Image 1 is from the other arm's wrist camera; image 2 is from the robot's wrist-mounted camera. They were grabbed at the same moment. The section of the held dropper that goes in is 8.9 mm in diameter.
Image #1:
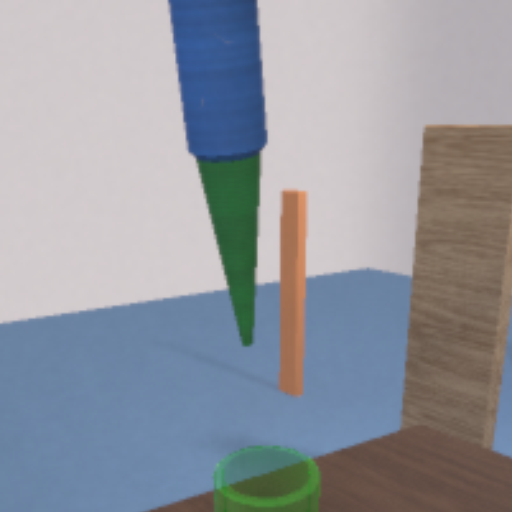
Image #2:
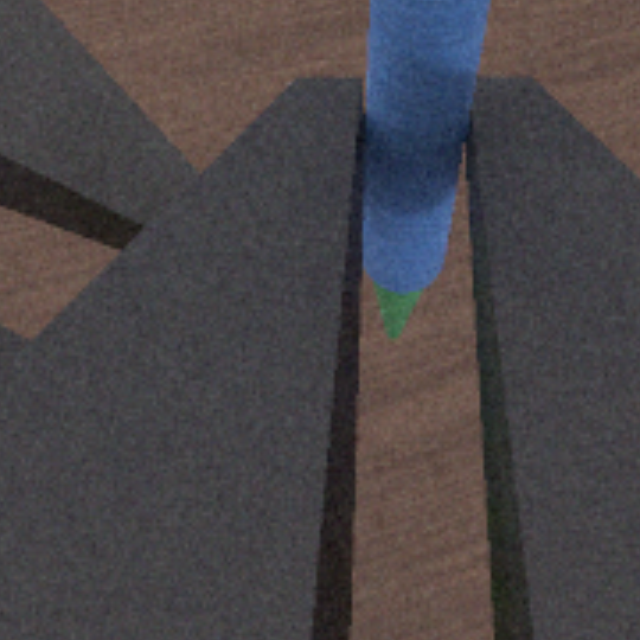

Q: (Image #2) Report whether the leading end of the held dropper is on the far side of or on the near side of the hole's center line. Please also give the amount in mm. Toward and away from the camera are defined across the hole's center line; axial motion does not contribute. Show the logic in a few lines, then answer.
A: Image #2: tip at [392, 333], hole at [217, 298]
Image #1: tip at [247, 343], hole at [266, 472]
Let g be the gap along the axis, d the offset away from image #2's camera, and s the offset to the right in image #2
s ≈ 25.1 mm
In image #2 it looks -13.0 mm out along the axis: 0.3 g + 0.93 d - 0.22 s = -13.0
In image #1 it looks 19.9 mm out along the axis: 0.83 g - 0.26 d + 0.5 s = 19.9
Solving: g = 5.8 mm, d = -9.9 mm
Answer: Near side, 9.9 mm
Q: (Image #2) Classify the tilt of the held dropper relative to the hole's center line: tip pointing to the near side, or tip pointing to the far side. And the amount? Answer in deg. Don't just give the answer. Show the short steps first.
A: If it were straight, the held dropper would be seen about 15° from end-on
It's seen about 19° from end-on
Its back end leans 19 - 15 = 4° to the far side, so its tip points to the near side
Answer: Near side, 4°
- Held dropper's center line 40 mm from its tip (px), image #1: [218, 52]
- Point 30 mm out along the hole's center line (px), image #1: [264, 242]
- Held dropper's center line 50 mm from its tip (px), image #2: [410, 169]
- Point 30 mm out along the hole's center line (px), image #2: [197, 226]
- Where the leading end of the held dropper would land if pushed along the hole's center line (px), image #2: [391, 345]
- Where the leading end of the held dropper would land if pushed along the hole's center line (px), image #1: [248, 377]
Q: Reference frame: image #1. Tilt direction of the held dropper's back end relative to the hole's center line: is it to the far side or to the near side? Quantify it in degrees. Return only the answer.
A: Near side, 1°
